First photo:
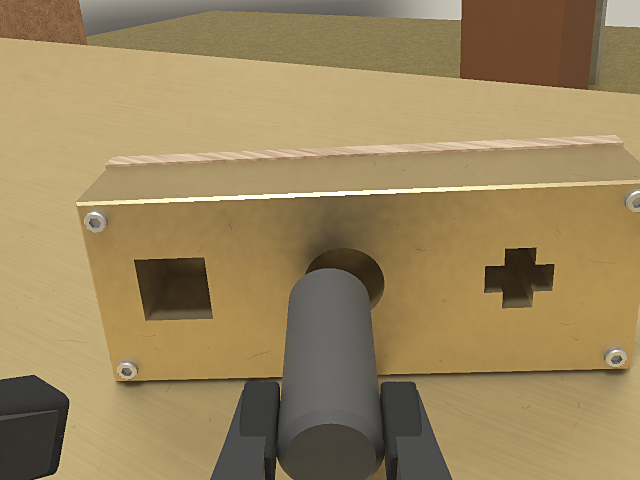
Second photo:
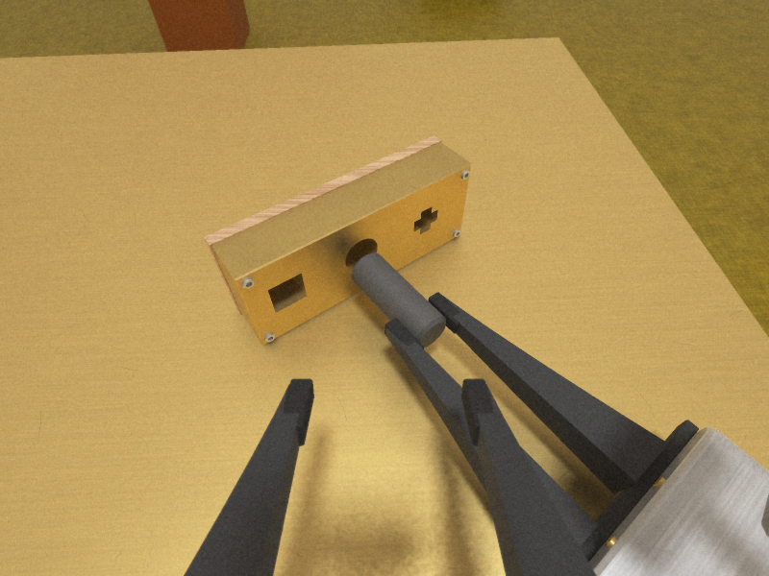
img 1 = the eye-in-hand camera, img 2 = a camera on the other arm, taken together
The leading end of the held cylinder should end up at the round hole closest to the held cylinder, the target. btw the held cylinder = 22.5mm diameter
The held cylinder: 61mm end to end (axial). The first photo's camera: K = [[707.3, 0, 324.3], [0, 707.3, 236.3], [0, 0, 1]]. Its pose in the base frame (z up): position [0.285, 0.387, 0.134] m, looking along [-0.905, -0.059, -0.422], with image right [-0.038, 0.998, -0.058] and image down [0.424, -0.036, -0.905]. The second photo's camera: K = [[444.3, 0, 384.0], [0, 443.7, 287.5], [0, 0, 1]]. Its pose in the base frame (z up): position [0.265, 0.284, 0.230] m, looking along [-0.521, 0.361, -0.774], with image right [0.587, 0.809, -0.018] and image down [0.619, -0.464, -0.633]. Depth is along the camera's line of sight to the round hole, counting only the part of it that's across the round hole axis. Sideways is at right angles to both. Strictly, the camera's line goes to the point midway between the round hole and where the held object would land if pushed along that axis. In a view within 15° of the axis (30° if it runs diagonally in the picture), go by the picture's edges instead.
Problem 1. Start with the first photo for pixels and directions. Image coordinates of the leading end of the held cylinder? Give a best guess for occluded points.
[329, 299]

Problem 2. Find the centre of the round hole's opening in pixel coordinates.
[344, 284]

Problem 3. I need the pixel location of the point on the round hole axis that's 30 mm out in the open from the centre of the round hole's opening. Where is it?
[342, 341]

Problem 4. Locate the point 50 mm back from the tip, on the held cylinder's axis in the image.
[330, 422]

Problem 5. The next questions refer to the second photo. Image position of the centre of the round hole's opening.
[361, 254]

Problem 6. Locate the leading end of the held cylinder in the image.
[364, 266]

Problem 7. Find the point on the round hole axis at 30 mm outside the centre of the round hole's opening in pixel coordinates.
[391, 285]

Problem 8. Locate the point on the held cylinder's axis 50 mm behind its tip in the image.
[419, 321]

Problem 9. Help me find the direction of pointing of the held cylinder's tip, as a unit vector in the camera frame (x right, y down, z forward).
[-0.62, -0.63, 0.48]

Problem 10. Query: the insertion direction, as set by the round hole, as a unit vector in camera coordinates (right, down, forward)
[-0.59, -0.62, 0.52]

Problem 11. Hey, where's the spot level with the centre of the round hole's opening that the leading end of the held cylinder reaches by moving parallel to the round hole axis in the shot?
[356, 257]

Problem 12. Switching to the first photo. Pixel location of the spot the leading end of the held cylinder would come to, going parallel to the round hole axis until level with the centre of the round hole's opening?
[330, 283]

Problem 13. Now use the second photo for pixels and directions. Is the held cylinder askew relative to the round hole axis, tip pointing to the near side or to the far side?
near side

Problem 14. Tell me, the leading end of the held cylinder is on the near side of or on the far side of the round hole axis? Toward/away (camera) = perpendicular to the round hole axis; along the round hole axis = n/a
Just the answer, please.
near side

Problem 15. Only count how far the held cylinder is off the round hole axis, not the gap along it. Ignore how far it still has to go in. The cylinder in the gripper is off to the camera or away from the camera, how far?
To the camera, 2.0 mm.

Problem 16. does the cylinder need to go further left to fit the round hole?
no

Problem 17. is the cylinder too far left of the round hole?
yes

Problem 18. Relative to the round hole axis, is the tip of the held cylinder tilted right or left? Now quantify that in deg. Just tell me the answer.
left, 1°

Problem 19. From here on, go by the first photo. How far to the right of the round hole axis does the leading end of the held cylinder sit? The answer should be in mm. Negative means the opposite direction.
-4.1

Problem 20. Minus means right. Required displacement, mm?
-4.1 mm
